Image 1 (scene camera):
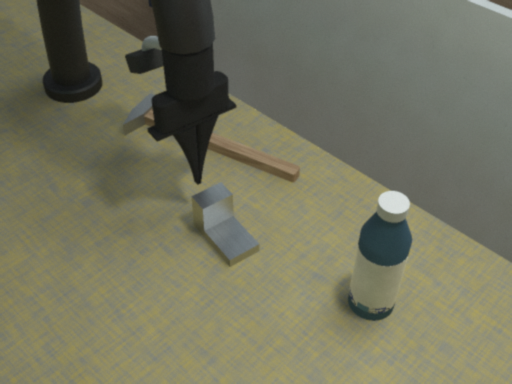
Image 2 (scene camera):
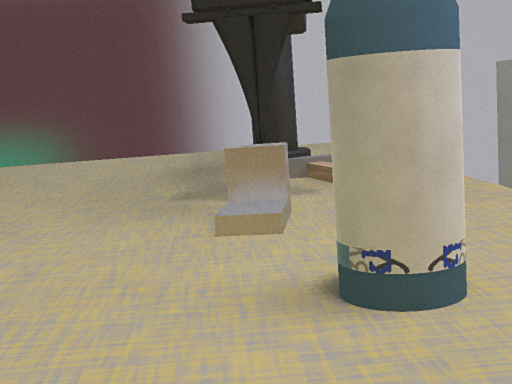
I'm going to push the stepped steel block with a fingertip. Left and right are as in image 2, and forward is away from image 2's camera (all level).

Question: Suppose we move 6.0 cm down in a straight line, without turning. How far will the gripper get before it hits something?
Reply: About 4.7 cm
